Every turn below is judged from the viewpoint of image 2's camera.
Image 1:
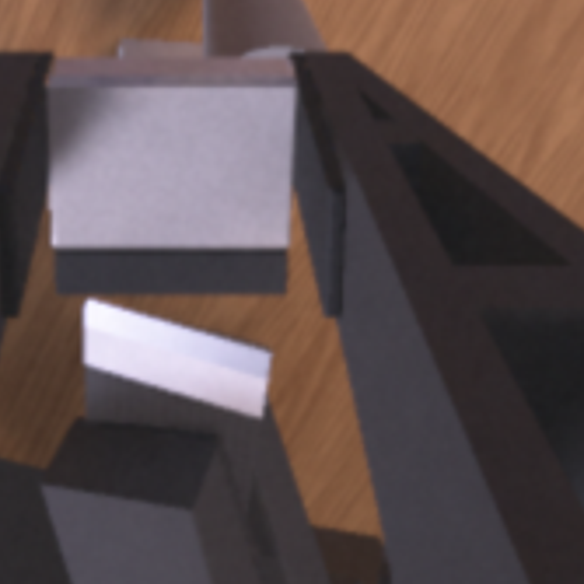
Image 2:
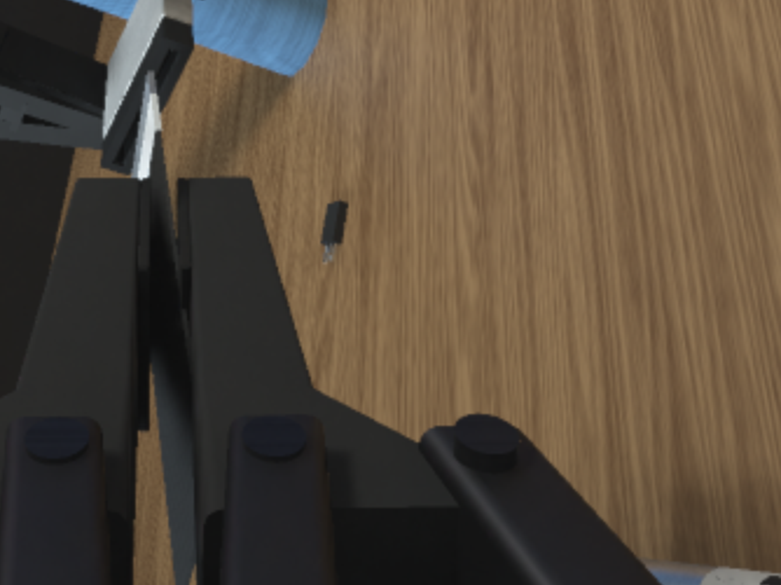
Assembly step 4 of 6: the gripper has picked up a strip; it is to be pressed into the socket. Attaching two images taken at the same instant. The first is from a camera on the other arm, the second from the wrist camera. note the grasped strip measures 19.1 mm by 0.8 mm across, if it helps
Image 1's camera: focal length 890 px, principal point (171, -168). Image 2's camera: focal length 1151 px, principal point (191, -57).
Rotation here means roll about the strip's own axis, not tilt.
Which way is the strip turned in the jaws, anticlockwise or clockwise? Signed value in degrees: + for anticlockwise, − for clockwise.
-7
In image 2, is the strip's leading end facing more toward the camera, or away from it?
away
